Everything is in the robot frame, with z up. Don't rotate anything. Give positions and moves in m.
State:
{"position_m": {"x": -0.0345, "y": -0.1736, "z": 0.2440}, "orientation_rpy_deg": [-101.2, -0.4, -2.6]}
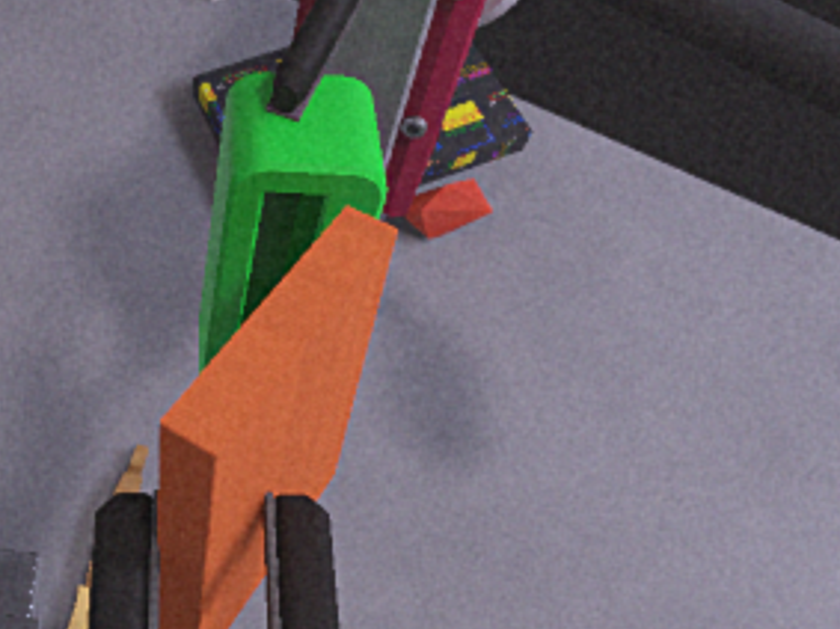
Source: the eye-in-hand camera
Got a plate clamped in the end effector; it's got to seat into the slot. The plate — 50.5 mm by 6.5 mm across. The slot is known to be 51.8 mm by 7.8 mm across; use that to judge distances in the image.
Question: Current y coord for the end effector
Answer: -0.1736
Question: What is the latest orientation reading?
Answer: [-101.2, -0.4, -2.6]
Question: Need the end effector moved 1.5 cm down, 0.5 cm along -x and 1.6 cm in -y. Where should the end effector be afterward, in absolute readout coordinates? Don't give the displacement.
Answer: {"x": -0.0395, "y": -0.1896, "z": 0.2290}
